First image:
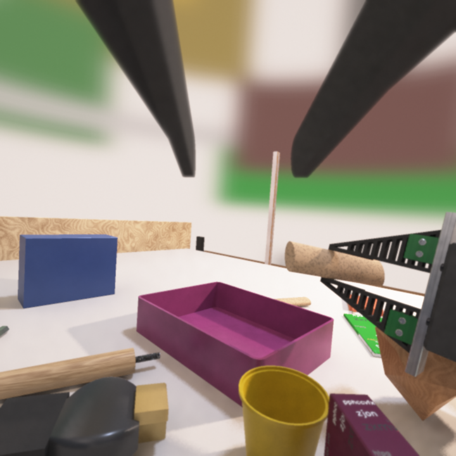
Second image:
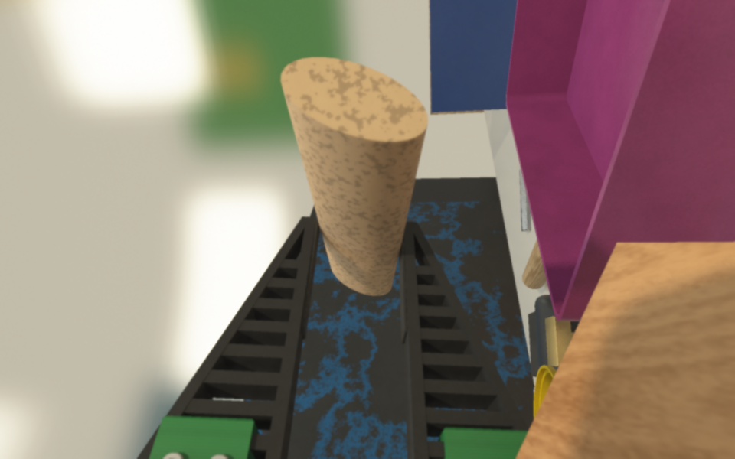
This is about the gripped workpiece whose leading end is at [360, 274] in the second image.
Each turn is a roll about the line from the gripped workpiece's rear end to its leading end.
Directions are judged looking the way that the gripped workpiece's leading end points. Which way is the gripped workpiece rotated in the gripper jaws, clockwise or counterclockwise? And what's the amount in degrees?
clockwise, 25°

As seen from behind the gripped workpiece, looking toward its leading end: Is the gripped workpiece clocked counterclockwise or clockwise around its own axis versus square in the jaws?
clockwise

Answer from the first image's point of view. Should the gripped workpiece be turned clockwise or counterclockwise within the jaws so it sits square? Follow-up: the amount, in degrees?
clockwise, 25°

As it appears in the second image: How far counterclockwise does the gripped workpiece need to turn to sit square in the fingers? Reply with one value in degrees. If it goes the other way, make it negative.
25
